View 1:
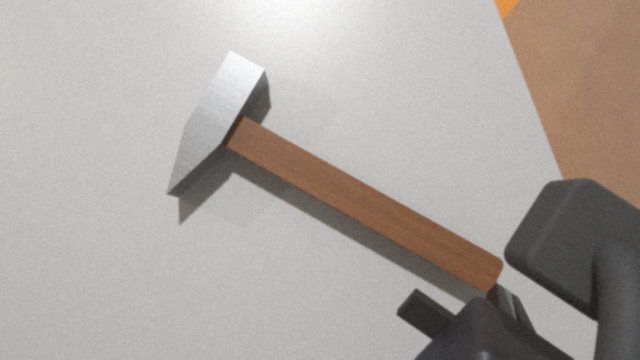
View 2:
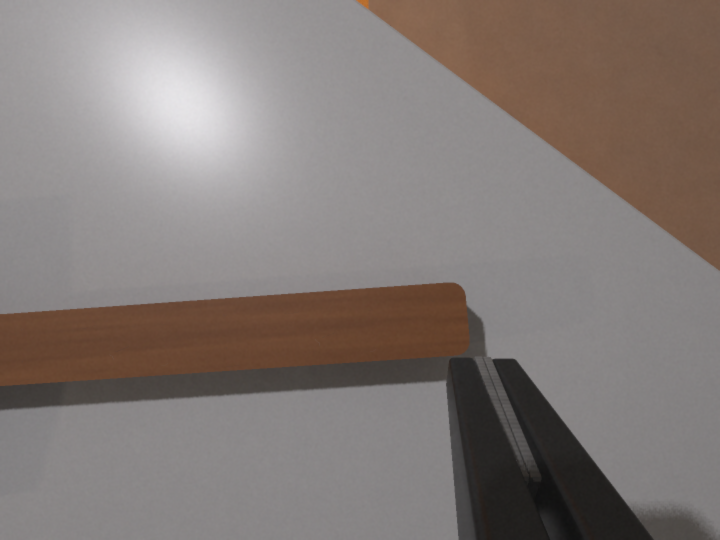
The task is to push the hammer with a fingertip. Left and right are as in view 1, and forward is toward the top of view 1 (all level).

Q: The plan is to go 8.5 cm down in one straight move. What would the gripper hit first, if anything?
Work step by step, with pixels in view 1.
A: Path of the gripper's tip: (502, 294) to (459, 280)
Height above the table: 5.6 cm to -2.9 cm
After 3.4 cm, a finger hits the hammer at (471, 284).
Answer: The hammer
